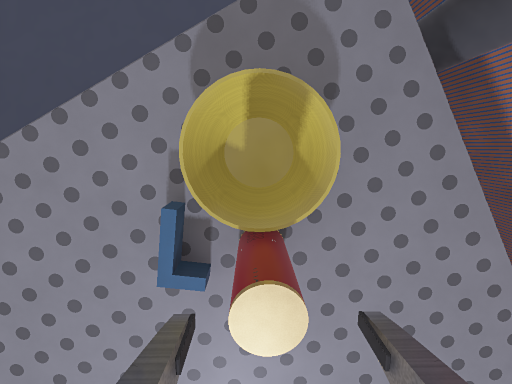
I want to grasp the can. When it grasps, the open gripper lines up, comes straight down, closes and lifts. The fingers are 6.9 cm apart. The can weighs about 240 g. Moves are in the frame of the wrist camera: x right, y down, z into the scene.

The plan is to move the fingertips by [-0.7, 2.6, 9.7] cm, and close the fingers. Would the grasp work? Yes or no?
Yes

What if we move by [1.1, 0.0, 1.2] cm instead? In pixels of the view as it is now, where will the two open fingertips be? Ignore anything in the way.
[224, 307] and [370, 305]

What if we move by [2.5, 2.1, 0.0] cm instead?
[253, 368] and [415, 365]
